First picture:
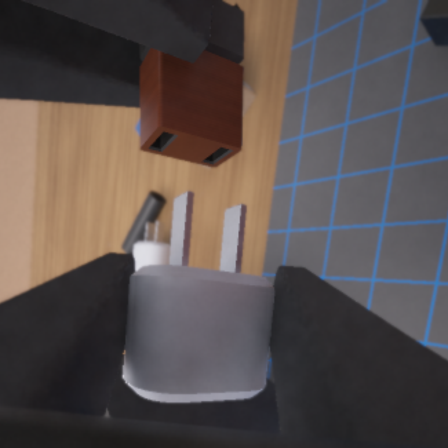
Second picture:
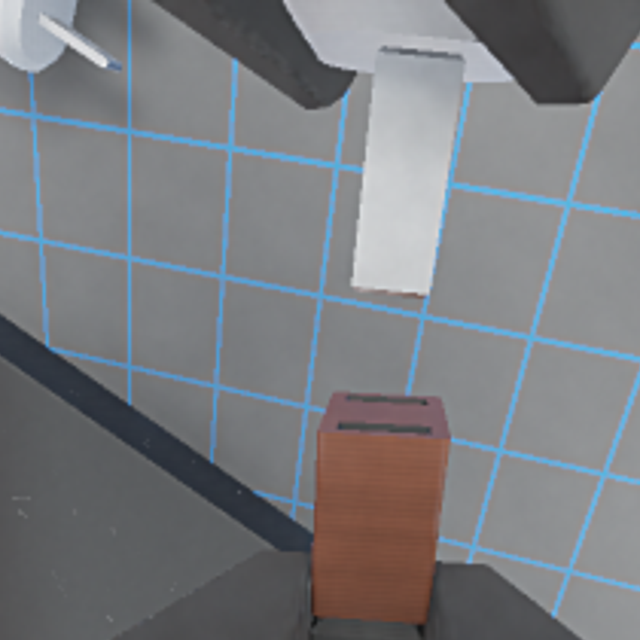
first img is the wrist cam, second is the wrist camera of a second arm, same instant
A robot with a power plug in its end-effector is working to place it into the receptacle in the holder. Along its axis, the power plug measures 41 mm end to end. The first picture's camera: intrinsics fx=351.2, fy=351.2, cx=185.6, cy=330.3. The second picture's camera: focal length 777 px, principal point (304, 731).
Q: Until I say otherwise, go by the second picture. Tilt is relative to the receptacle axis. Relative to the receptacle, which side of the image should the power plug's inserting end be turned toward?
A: Right
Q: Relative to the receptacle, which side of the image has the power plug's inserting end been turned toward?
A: Left
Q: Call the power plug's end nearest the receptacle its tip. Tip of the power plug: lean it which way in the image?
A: Right
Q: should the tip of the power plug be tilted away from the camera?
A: no
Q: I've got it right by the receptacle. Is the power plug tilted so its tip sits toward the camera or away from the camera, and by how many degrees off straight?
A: Tip away from the camera, 3°
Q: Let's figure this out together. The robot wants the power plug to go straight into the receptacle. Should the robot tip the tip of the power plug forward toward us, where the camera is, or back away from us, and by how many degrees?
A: Forward toward us, 3 degrees.
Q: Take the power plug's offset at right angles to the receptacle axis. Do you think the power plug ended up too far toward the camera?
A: No
